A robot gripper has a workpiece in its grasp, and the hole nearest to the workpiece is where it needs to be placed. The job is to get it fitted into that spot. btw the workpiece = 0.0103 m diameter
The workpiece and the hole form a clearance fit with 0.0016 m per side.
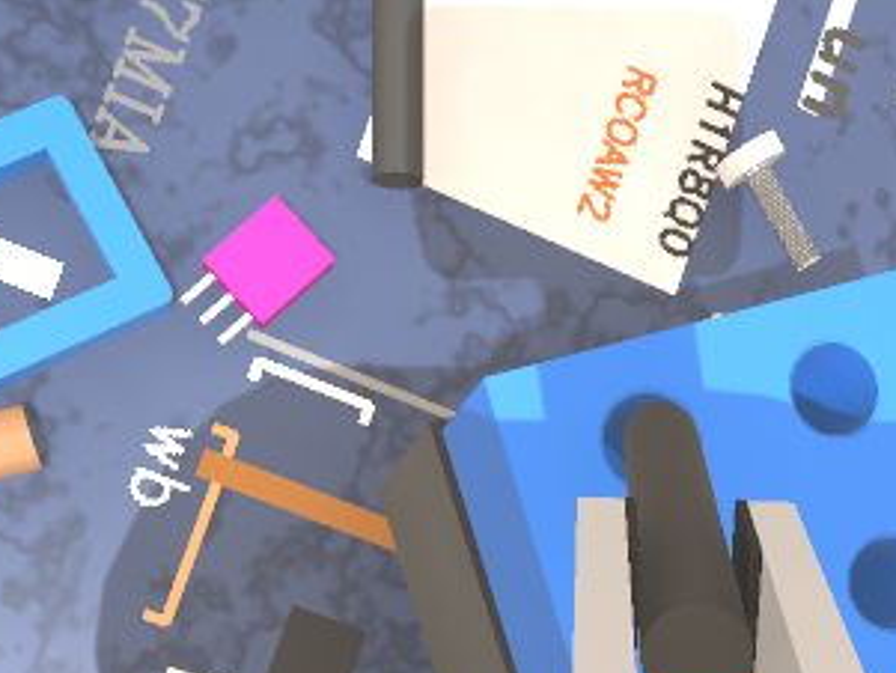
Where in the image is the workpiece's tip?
[661, 439]
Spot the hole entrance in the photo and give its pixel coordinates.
[651, 439]
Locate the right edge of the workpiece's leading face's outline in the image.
[698, 443]
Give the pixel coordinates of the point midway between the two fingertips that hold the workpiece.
[682, 563]
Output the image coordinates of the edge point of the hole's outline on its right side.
[697, 442]
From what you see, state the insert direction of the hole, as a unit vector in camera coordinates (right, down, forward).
[-0.26, 0.01, 0.97]
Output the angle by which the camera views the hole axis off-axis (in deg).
19°
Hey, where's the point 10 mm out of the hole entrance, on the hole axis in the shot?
[671, 426]
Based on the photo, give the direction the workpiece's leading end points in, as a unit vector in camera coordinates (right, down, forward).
[-0.02, -0.40, 0.91]
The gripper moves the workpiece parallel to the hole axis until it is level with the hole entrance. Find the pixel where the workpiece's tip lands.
[646, 448]
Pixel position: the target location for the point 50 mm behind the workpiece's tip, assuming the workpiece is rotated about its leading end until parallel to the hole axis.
[791, 353]
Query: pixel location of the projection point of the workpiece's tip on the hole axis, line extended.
[665, 430]
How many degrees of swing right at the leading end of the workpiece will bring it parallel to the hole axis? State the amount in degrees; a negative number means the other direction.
-13
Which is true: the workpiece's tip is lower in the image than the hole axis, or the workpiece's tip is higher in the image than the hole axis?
lower
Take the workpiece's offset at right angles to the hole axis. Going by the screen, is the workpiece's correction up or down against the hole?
The correction is up on the screen.
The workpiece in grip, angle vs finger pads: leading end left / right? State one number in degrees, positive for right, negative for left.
0
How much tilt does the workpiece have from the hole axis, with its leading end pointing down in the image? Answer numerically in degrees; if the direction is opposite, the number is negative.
-24
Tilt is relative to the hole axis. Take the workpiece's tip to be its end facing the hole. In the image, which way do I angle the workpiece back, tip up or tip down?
Tip down
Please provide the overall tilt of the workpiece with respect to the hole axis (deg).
28°
